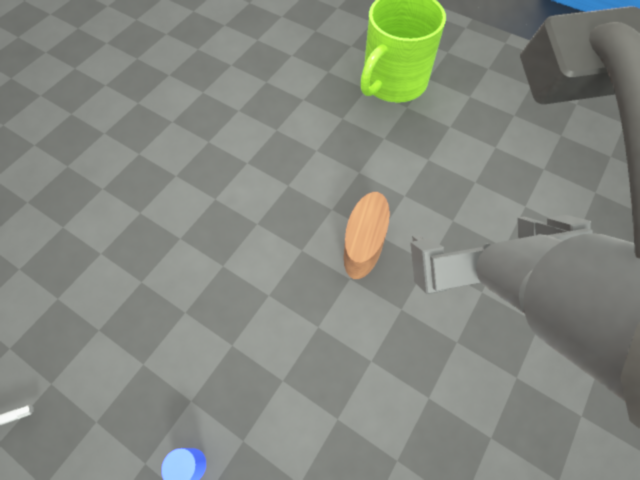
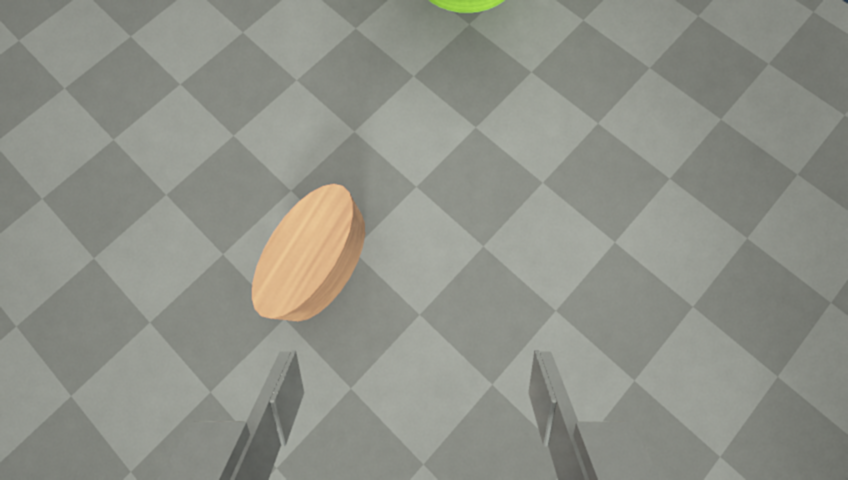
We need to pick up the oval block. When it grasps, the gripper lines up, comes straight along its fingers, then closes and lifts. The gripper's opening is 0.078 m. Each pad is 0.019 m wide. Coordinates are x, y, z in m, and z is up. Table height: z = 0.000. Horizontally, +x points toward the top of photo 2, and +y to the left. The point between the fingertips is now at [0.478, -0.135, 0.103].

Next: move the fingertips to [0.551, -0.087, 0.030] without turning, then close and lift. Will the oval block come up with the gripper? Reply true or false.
true
